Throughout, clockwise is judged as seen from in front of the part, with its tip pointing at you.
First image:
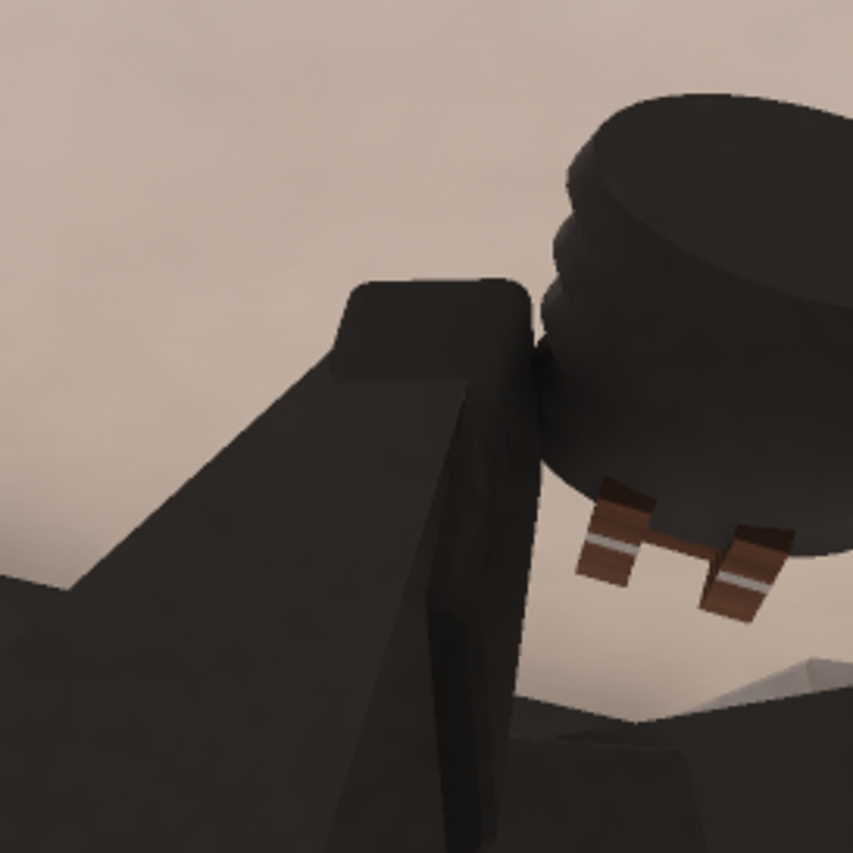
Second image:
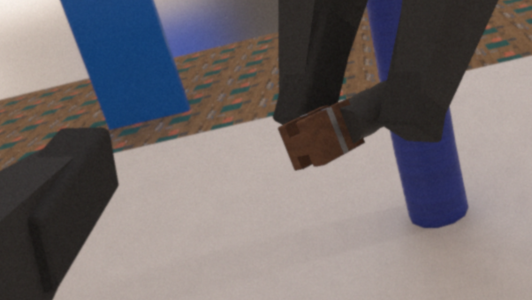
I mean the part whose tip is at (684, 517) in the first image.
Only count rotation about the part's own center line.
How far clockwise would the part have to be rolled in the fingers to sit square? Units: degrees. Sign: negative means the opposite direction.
15.1
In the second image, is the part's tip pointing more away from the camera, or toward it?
toward
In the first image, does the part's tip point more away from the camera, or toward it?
away
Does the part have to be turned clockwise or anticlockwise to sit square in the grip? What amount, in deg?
15.1° clockwise
